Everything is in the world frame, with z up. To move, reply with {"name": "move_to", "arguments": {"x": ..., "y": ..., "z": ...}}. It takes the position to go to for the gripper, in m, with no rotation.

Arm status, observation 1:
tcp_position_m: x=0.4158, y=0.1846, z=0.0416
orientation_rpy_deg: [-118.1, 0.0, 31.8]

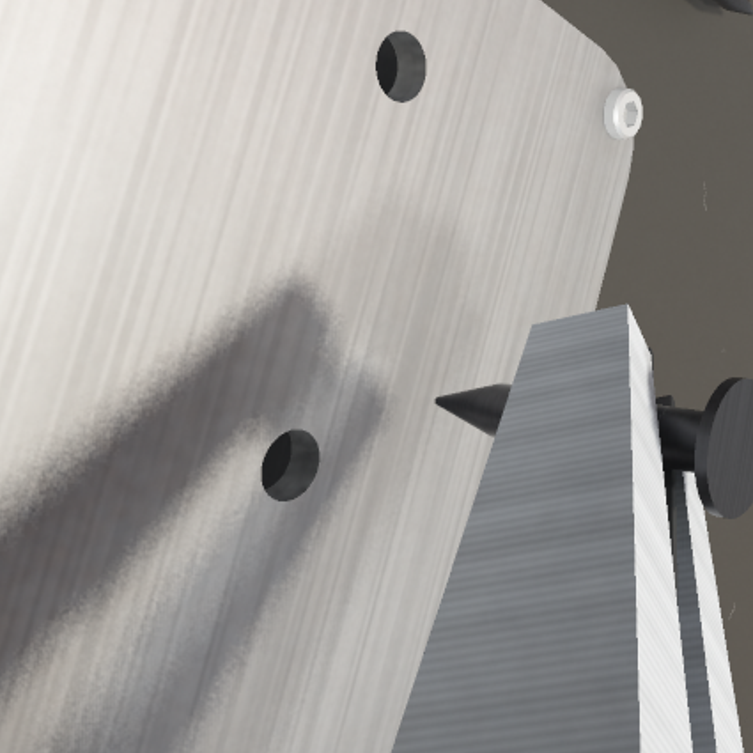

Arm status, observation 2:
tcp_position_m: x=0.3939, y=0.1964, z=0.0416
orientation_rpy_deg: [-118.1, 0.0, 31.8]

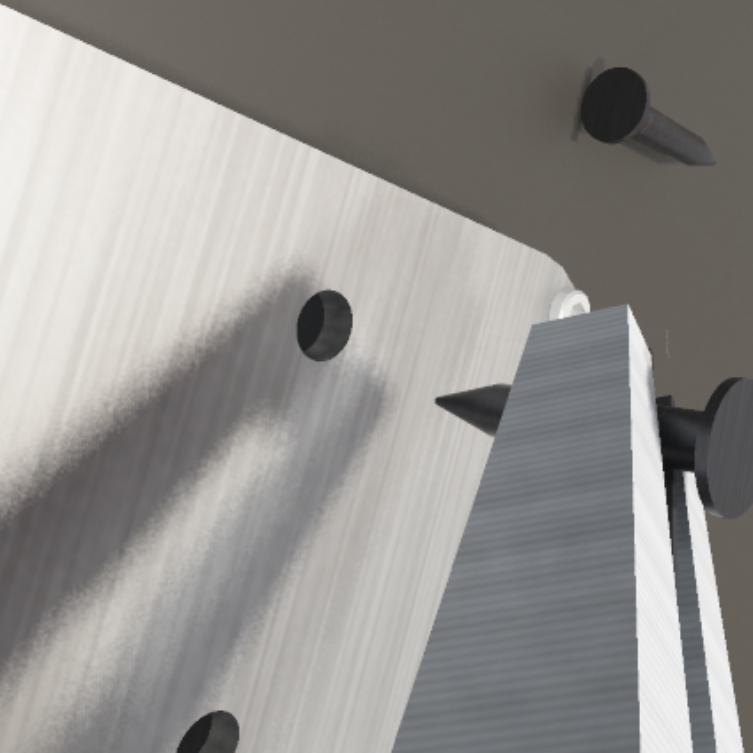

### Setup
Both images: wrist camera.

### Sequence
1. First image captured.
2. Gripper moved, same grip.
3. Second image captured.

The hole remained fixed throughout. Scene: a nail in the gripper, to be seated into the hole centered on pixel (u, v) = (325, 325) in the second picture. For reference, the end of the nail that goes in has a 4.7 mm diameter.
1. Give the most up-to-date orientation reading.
[-118.1, 0.0, 31.8]
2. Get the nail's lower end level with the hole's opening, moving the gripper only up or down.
{"name": "move_to", "arguments": {"x": 0.3939, "y": 0.1964, "z": 0.0301}}
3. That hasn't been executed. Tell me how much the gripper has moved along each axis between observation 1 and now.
x=-0.0219, y=0.0118, z=0.0000
